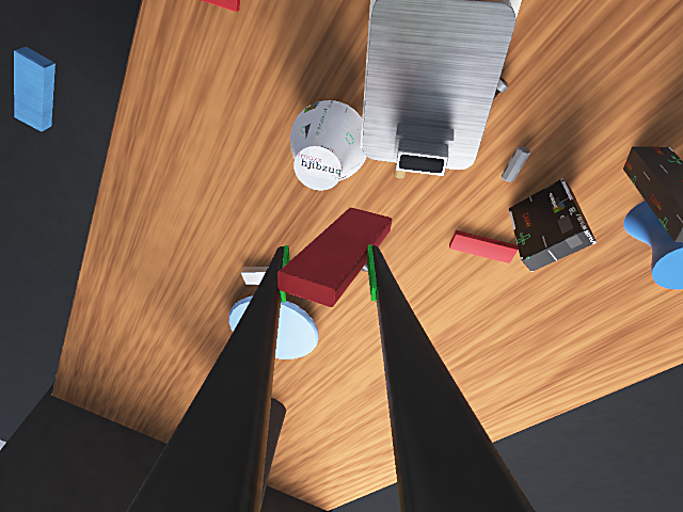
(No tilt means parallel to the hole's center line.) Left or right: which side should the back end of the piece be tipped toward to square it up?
Right

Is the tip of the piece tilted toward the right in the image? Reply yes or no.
yes

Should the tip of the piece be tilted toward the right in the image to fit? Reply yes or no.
no

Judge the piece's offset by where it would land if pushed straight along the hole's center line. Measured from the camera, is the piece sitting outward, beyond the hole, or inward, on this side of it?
Outward

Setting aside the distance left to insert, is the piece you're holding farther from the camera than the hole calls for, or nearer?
Farther

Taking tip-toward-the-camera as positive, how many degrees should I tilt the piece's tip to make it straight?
17 degrees

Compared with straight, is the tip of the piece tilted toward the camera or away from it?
The tip is tilted 17° away from the camera.

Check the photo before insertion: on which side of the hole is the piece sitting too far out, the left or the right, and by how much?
The left, 19 mm

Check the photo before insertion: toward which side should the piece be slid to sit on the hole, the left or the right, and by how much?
The right, 19 mm
